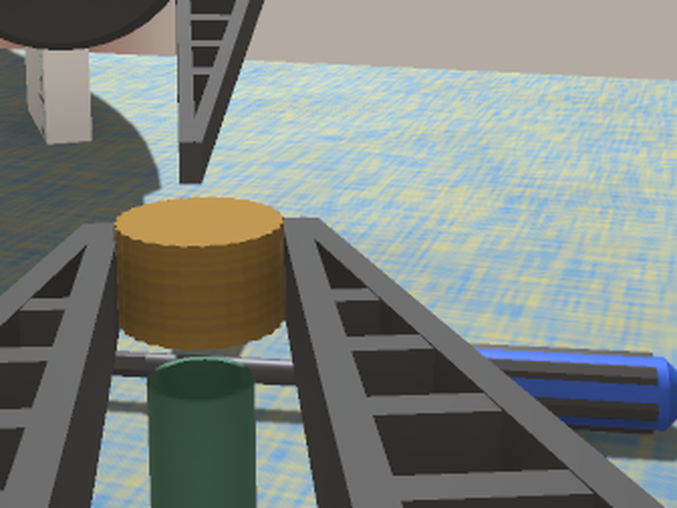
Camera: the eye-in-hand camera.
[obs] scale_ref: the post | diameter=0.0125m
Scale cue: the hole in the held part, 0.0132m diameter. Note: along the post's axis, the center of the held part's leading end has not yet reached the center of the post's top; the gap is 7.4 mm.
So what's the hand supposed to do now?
It's lined up and straight, so push it straight on.
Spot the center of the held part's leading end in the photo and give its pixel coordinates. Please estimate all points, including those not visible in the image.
(201, 317)
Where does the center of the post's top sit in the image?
(200, 377)
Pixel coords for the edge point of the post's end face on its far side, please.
(200, 355)
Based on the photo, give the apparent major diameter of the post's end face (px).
108
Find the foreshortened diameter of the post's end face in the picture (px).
45
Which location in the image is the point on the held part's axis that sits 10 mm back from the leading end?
(199, 233)
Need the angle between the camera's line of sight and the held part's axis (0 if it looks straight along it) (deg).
68.6
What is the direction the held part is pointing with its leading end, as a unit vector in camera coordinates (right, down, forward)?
[0.01, 0.98, 0.18]
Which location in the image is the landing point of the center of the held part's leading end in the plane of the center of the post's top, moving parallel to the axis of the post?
(203, 377)
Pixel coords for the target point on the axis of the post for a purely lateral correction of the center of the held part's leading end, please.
(199, 317)
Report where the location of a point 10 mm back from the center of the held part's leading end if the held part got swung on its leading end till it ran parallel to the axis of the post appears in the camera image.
(199, 233)
